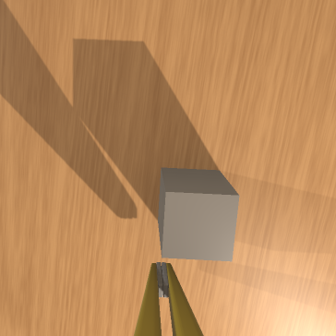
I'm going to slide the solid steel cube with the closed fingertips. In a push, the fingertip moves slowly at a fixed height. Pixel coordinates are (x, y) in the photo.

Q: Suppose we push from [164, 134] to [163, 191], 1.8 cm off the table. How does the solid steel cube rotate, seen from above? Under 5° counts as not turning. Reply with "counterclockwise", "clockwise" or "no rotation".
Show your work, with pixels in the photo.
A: In the photo, it goes mostly down.
The center of mass is at [193, 210].
The push's line passes left of the center of mass.
Pushing down, left of the center of mass, turns it counterclockwise.
Answer: counterclockwise
